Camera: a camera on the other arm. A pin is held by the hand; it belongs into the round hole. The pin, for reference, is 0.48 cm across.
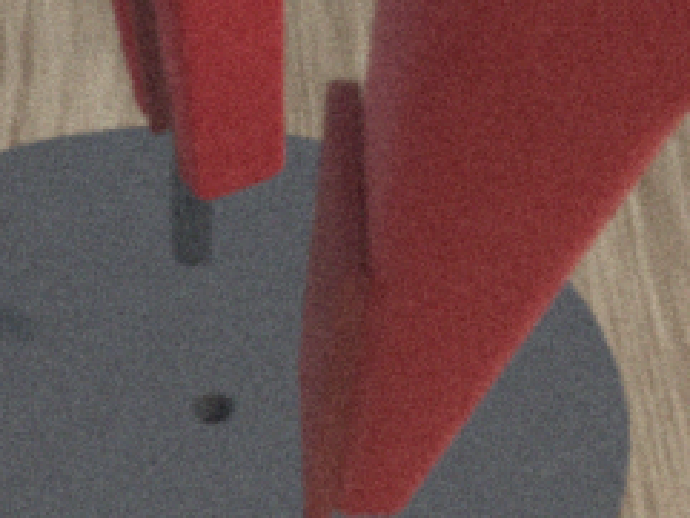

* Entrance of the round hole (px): (212, 406)
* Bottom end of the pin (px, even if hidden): (191, 254)
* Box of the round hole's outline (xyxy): [190, 391, 233, 421]
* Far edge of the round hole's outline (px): (212, 391)
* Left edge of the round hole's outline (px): (190, 407)
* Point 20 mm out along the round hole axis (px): (210, 285)

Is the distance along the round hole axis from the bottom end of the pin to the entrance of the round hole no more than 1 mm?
No
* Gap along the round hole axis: 28.5 mm

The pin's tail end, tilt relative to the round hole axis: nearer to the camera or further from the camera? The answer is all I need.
Nearer

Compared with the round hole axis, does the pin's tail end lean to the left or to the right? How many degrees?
Right, 1.0°

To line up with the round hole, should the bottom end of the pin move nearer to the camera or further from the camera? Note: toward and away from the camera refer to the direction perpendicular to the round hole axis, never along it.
Further

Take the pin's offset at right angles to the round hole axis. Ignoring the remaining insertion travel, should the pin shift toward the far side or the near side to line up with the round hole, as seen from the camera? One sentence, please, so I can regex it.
It should shift toward the far side.

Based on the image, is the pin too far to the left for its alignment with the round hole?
Yes

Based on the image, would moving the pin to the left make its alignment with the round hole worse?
Yes
